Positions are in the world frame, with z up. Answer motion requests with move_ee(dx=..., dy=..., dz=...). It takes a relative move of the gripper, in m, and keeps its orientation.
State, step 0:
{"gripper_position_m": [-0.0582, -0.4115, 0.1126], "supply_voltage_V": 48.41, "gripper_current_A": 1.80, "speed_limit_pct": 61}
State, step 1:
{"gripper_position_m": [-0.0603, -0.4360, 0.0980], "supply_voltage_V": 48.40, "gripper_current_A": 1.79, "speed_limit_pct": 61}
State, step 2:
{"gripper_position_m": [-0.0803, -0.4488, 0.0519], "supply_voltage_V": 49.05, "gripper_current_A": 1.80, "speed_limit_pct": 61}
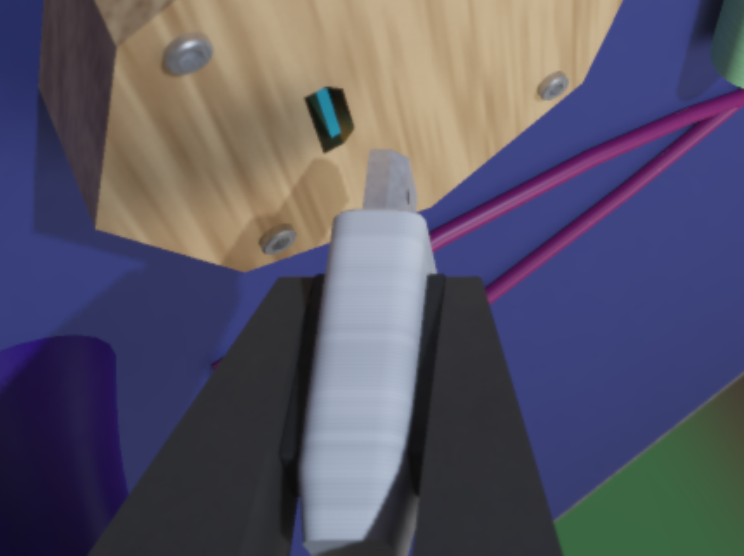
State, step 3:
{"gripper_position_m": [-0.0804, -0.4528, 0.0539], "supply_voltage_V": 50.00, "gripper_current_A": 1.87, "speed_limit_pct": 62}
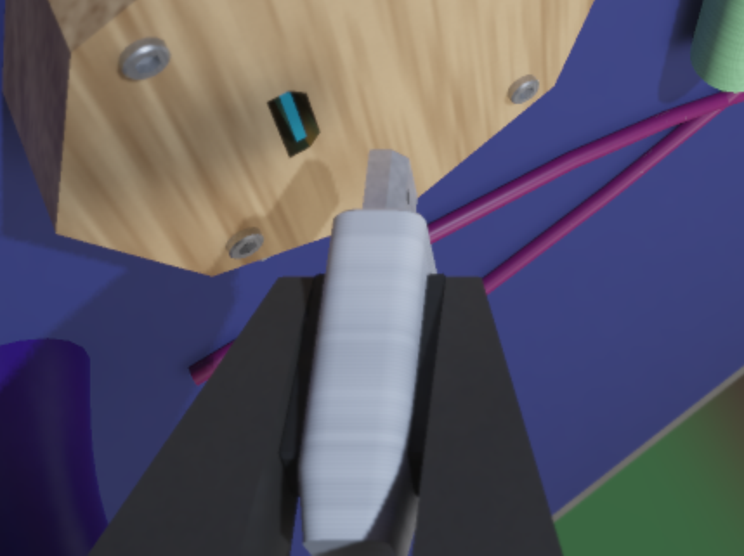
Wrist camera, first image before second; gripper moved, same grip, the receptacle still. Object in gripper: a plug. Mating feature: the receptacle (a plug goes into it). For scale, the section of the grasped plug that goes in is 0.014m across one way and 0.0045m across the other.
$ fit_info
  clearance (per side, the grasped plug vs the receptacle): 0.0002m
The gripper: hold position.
move_ee(dx=0.0000, dy=0.0000, dz=0.0000)
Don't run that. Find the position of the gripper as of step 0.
[-0.0582, -0.4115, 0.1126]
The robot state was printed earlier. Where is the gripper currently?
[-0.0804, -0.4528, 0.0539]
